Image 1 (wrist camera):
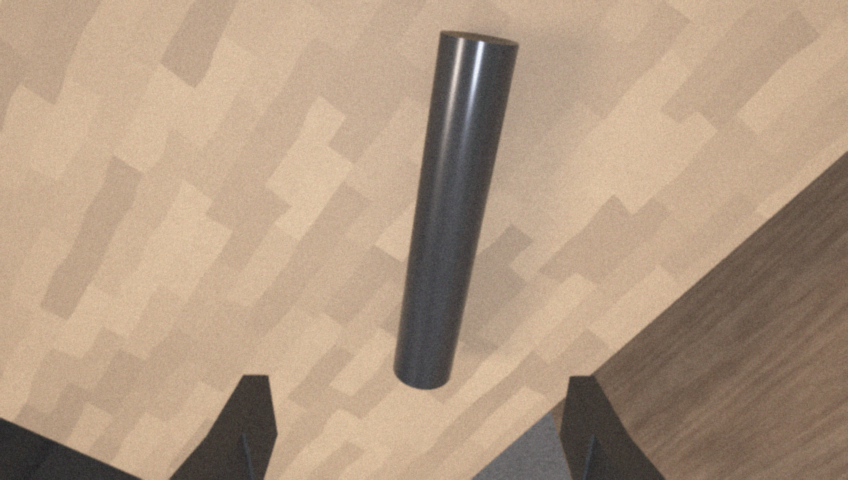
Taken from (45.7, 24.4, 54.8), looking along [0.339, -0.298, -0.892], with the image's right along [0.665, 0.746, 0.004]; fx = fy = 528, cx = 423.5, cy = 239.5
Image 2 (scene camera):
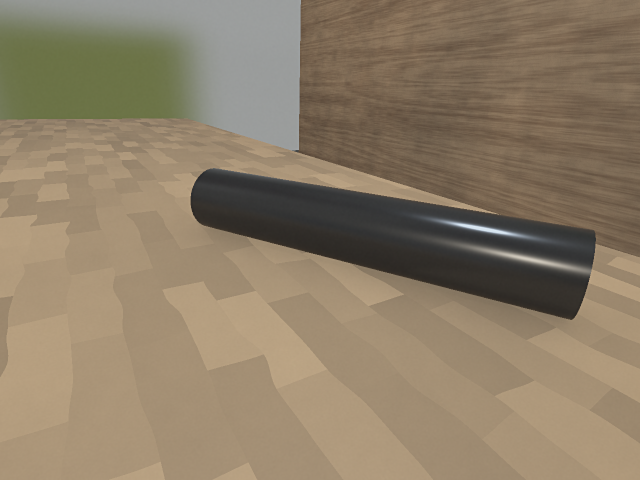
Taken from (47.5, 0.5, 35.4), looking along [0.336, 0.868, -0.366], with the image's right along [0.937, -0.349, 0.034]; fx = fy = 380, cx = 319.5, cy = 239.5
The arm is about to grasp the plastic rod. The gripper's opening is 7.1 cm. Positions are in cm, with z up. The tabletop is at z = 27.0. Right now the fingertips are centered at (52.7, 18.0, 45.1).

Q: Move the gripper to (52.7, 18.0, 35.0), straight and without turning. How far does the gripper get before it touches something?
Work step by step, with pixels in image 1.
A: Path of the gripper's tip: (419, 405) to (420, 228)
Height above the table: 18.1 cm to 8.0 cm
Nothing is in the way.
Answer: All the way

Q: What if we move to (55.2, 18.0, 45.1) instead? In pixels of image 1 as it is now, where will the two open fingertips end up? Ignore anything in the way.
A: (345, 458) and (618, 459)

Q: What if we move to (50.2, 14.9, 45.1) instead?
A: (110, 411) and (399, 412)

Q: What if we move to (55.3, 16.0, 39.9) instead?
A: (327, 368) and (525, 369)

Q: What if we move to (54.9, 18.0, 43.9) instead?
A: (343, 417) and (598, 418)
